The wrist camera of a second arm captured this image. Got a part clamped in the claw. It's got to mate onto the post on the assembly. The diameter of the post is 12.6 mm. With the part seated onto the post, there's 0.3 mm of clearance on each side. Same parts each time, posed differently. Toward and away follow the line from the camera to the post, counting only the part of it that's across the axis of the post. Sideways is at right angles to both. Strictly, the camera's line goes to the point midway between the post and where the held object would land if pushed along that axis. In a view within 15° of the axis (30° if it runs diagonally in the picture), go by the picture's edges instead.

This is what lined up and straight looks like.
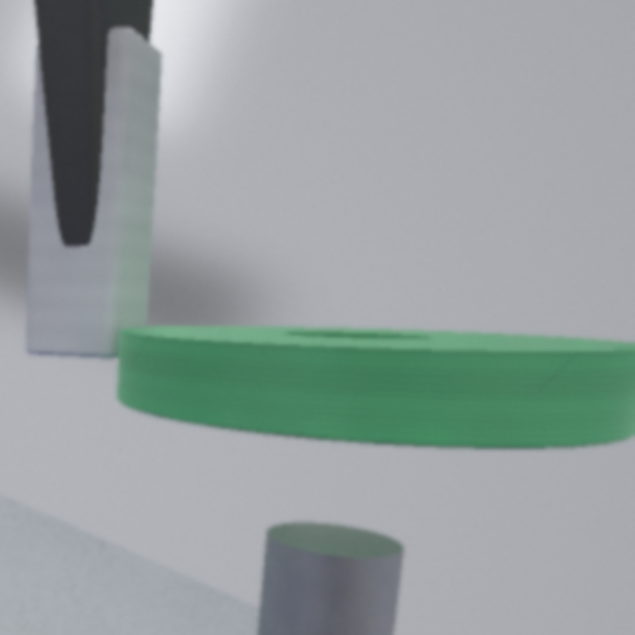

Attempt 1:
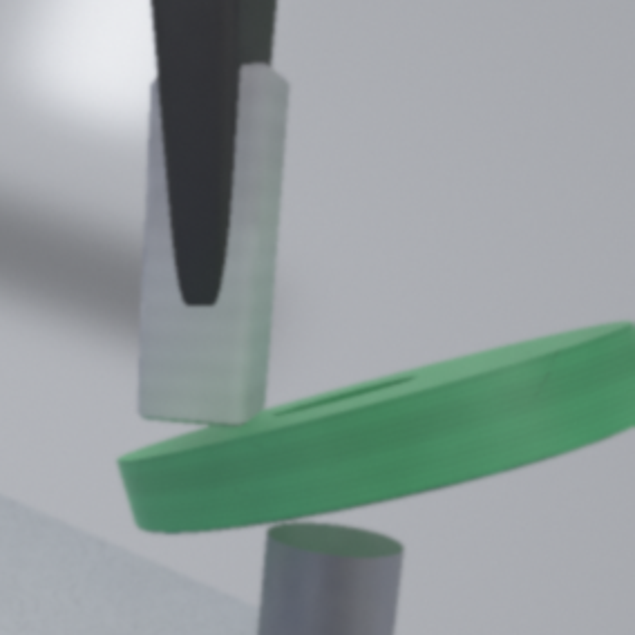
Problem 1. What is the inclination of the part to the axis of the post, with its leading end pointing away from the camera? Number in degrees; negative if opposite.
-3

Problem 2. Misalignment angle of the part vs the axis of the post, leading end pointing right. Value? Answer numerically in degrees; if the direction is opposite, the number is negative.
21

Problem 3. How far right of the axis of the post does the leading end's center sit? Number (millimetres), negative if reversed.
2

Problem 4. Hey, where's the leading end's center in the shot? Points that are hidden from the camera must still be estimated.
(364, 468)

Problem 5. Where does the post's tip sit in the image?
(333, 538)

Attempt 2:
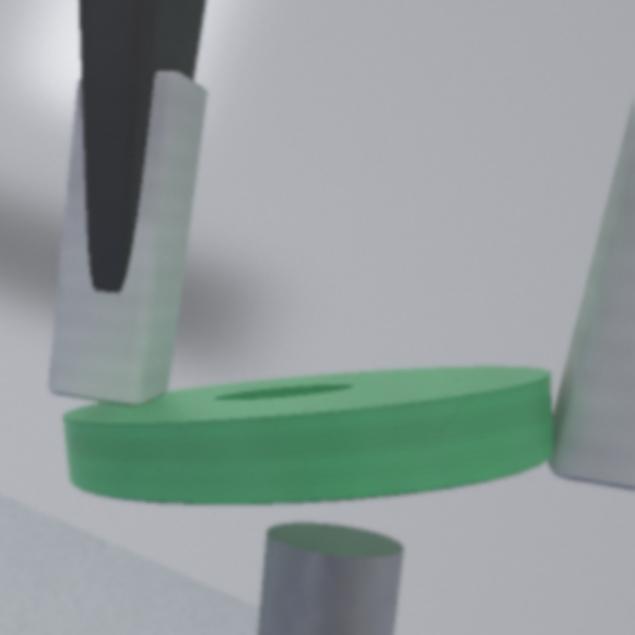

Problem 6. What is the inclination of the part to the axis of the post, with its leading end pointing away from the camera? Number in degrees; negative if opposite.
-1

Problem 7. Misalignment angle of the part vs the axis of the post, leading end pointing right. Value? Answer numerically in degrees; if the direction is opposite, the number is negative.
9

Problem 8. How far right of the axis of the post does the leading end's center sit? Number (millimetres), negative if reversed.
-5

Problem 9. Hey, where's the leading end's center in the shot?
(286, 461)

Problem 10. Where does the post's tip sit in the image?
(333, 538)

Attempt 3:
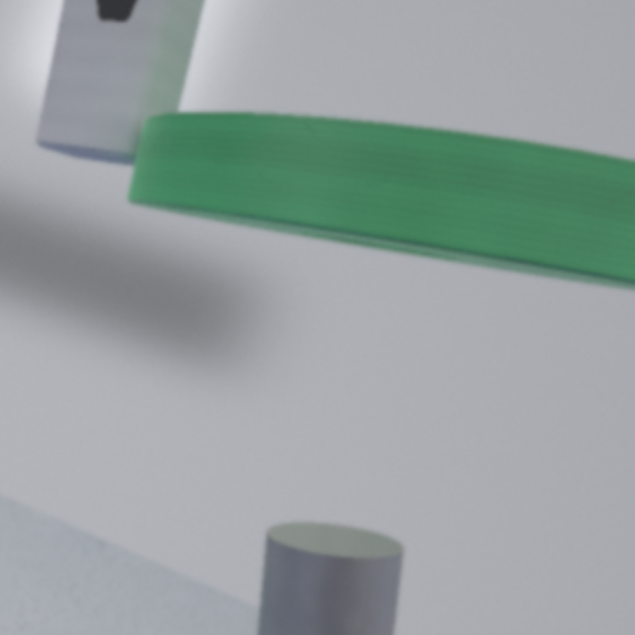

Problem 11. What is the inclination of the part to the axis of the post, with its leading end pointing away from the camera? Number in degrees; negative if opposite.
2

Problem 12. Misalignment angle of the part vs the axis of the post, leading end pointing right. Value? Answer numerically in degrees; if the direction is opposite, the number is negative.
-11

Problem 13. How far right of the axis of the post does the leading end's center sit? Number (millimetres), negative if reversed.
1

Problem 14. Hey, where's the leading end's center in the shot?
(374, 245)

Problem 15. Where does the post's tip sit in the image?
(333, 538)

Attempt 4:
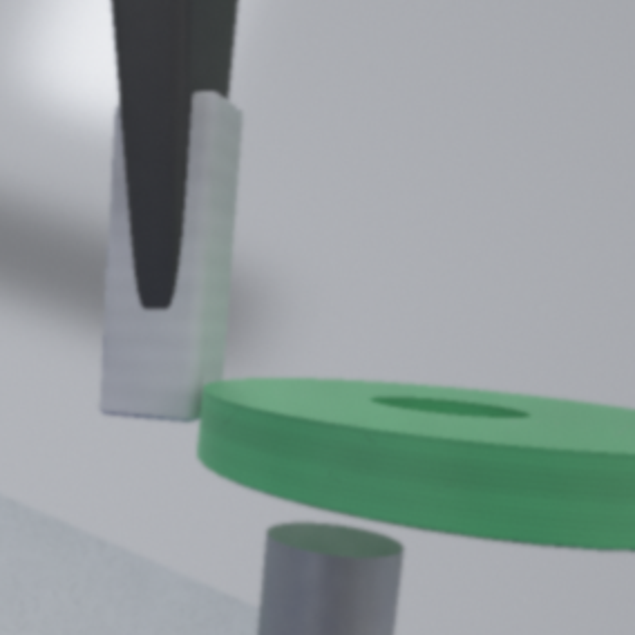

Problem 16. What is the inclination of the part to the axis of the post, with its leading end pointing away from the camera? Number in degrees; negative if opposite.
0

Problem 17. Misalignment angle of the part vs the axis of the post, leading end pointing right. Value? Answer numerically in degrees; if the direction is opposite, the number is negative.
-2

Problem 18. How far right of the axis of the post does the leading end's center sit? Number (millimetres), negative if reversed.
8

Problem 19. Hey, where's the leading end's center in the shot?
(434, 480)

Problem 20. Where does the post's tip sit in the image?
(333, 538)

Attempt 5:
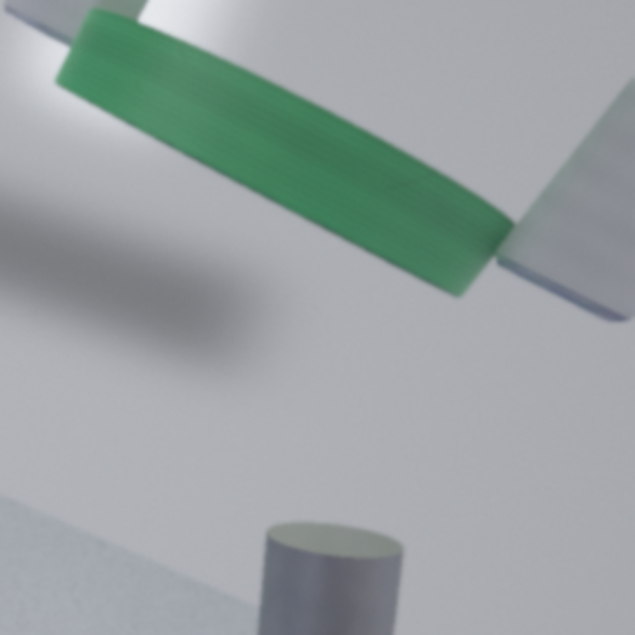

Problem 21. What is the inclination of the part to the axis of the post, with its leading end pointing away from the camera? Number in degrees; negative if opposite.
5

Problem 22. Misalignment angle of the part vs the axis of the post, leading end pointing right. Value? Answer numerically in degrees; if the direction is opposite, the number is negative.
-29

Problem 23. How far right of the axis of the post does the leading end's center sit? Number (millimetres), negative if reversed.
-11

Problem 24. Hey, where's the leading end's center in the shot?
(247, 186)

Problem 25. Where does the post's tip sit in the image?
(333, 538)

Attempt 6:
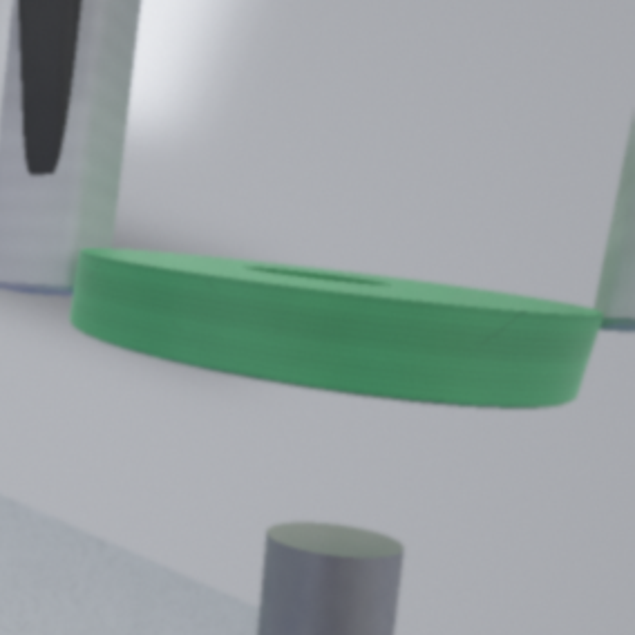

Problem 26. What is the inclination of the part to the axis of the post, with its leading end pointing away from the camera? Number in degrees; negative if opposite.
4

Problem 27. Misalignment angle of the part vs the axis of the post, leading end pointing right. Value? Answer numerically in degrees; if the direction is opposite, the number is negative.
-7

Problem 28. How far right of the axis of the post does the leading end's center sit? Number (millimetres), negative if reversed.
-5

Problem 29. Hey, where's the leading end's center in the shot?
(297, 350)

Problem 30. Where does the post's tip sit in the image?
(333, 538)

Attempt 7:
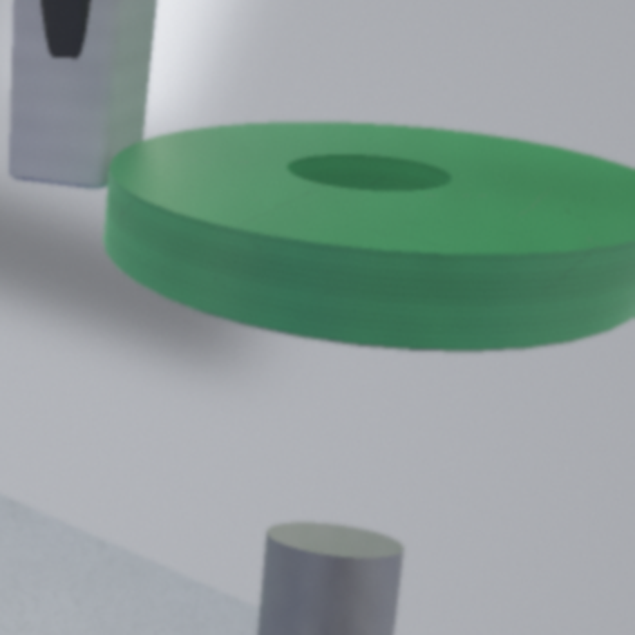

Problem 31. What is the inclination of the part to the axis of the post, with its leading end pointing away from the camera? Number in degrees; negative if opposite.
20

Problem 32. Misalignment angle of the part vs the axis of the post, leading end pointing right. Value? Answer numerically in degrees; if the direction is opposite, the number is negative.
-7

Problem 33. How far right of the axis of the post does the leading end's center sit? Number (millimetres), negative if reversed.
-1

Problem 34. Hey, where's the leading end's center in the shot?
(347, 251)

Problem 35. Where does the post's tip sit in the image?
(333, 538)
